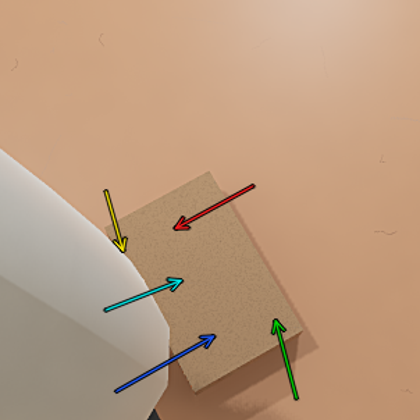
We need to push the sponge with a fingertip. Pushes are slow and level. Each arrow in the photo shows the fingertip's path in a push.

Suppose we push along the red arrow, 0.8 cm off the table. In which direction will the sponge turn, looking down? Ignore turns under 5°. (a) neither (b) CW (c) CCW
c
